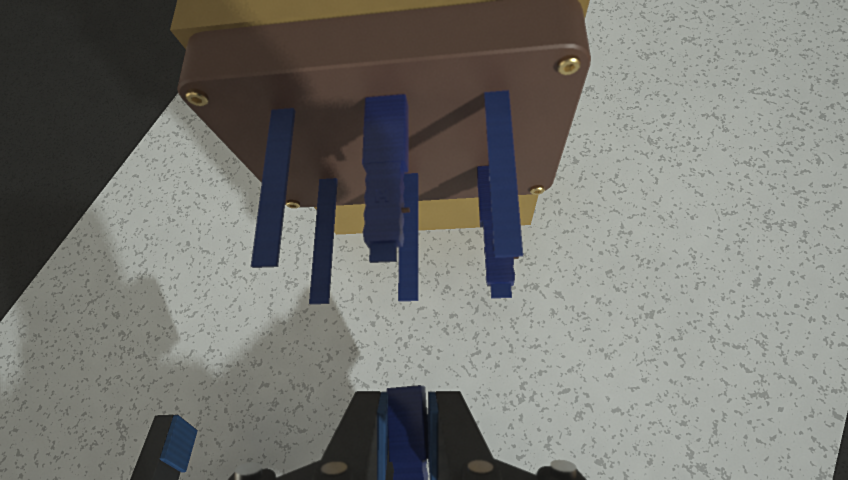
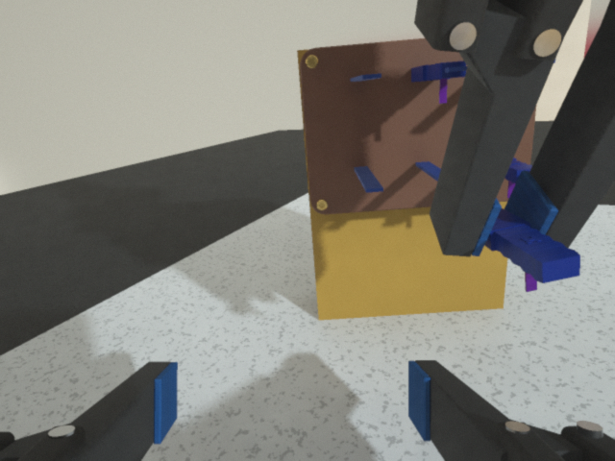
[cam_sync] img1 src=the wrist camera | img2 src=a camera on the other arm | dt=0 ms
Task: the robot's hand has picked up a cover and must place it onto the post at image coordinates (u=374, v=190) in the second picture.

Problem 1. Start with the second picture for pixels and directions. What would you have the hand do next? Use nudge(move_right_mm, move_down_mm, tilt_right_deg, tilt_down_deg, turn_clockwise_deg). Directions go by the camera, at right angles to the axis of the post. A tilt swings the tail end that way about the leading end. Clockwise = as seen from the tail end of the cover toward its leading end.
nudge(-27.6, -1.8, -4, 0, 7)
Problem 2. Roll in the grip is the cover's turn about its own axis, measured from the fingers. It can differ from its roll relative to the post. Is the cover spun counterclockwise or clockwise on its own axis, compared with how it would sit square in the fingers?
counterclockwise
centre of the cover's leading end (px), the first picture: (405, 386)
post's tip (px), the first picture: (319, 303)
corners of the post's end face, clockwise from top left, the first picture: (308, 303), (328, 302), (329, 303), (310, 304)
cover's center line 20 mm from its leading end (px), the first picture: (409, 460)
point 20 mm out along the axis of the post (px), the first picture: (314, 369)
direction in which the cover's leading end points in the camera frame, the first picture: [-0.07, -0.93, 0.35]
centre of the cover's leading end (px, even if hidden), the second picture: (476, 215)
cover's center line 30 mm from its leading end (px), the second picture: (534, 251)
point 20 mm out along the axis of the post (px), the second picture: (384, 205)
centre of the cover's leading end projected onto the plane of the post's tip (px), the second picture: (450, 195)
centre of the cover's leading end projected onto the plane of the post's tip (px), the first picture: (406, 303)
